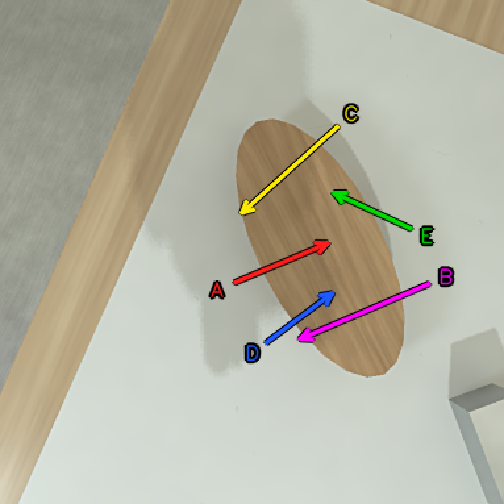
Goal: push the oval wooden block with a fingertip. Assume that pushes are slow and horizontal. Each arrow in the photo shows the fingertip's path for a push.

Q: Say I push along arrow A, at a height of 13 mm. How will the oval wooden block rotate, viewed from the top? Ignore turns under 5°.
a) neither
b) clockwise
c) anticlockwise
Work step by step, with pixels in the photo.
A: The push goes from [235, 282] to [327, 243].
In the photo, it goes mostly right.
The center of mass is at [317, 247].
The push's line passes through the center of mass.
Pushing right, through the center of mass, slides it with almost no turn.
Answer: a
